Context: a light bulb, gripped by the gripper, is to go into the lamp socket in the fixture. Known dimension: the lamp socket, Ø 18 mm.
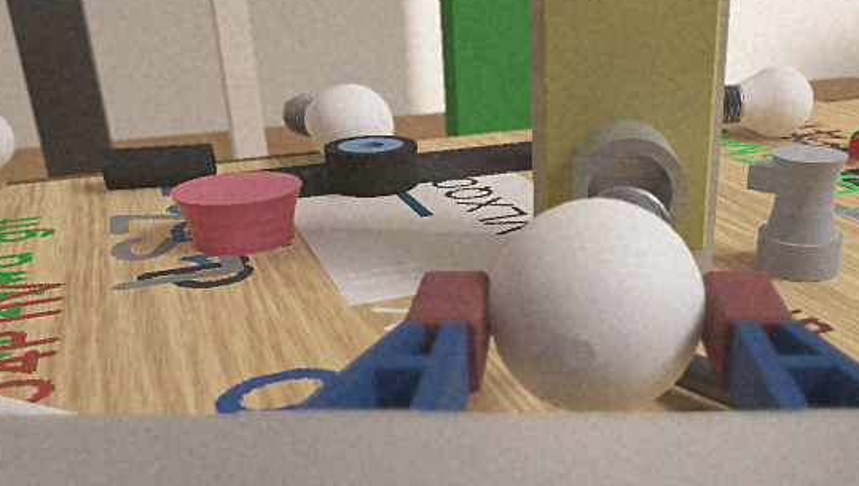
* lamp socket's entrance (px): [630, 195]
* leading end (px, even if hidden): [626, 229]
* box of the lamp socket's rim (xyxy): [588, 153, 672, 235]
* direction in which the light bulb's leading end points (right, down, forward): [0.17, -0.38, 0.91]
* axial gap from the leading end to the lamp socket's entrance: 27.8 mm
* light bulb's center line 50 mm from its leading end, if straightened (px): [654, 353]
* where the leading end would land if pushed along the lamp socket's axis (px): [616, 187]
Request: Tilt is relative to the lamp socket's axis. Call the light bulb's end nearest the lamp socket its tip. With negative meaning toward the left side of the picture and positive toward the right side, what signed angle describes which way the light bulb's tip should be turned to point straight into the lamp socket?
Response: -10.5°
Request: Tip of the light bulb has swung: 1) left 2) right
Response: 2
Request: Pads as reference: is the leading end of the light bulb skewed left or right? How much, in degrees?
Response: right, 10.6 degrees
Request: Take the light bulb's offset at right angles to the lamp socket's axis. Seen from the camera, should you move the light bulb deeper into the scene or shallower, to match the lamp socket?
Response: Deeper
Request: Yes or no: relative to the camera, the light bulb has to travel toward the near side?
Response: No
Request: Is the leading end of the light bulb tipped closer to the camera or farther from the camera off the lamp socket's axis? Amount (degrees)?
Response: farther, 3.1 degrees
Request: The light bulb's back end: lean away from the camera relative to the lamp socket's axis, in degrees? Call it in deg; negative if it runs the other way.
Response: -3.1
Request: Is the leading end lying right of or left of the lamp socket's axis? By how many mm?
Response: left, 2.4 mm
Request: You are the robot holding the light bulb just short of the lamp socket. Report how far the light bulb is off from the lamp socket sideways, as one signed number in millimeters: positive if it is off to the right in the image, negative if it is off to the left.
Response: -2.4 mm
